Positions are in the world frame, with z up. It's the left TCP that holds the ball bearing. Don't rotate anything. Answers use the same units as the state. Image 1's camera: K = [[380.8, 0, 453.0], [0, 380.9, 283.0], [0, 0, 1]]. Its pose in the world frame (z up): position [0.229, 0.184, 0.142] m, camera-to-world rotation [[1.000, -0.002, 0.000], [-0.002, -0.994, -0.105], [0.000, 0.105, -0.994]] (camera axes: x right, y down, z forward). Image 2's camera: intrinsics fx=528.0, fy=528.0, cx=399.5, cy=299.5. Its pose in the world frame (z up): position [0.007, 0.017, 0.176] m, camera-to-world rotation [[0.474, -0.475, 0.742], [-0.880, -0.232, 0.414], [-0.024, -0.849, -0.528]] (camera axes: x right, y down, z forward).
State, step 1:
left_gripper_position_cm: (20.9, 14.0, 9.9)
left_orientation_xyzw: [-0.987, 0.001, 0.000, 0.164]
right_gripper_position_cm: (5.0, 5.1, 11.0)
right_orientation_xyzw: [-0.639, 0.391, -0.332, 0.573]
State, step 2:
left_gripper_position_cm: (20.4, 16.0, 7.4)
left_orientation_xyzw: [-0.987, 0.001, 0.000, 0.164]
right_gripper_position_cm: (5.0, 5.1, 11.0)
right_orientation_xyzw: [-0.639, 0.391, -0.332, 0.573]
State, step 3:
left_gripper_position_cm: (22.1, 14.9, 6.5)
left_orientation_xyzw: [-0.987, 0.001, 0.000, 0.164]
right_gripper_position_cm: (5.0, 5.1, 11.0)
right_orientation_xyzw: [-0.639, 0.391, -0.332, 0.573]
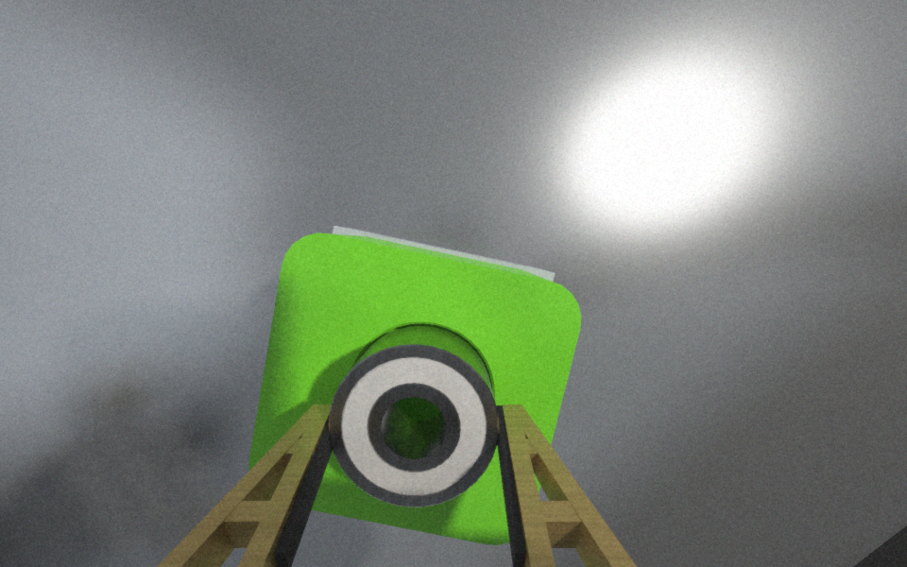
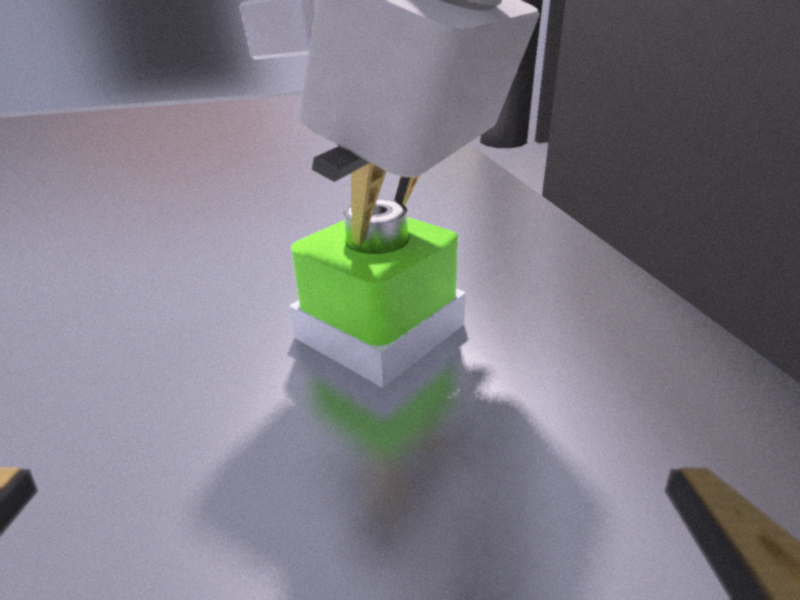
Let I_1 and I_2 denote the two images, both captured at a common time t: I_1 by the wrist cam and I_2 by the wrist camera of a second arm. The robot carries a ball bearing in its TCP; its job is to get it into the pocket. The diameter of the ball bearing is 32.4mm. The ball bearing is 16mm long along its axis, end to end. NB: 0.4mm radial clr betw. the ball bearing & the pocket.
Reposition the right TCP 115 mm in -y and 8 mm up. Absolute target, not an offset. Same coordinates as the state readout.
(5.0, -6.4, 11.8)
